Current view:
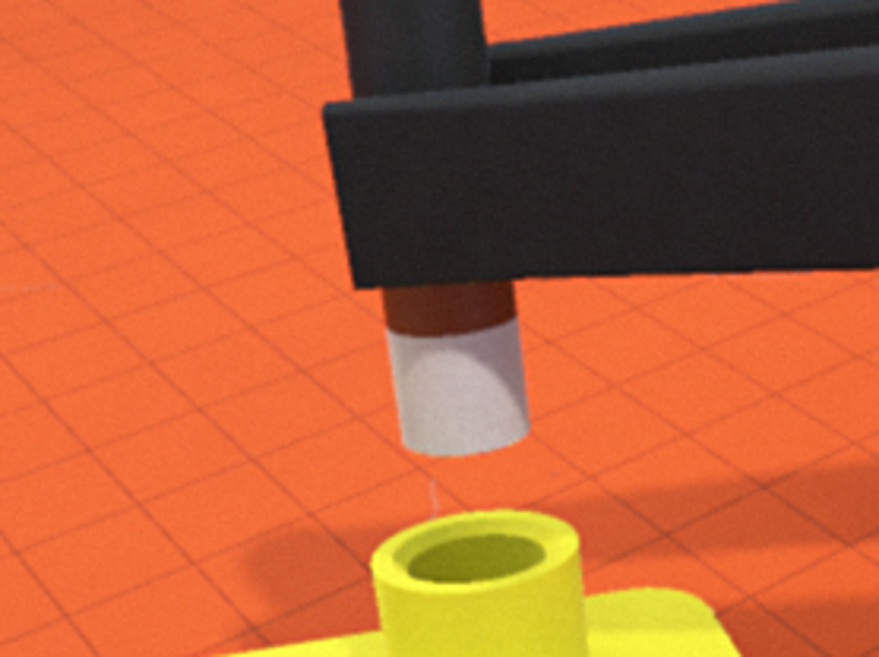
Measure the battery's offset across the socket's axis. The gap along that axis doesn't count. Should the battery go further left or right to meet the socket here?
left
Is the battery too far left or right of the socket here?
right
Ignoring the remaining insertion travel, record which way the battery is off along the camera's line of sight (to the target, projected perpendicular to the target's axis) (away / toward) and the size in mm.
Toward, 5 mm
